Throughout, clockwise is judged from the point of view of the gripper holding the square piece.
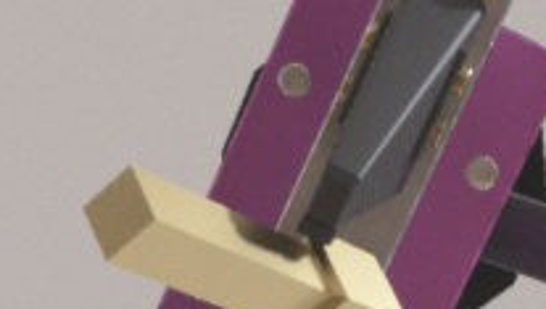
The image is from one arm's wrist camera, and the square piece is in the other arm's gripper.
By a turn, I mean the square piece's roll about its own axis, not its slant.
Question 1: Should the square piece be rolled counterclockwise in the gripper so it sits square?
no
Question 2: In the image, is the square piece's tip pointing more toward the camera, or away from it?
toward
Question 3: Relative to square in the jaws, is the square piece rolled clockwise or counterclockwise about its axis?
counterclockwise
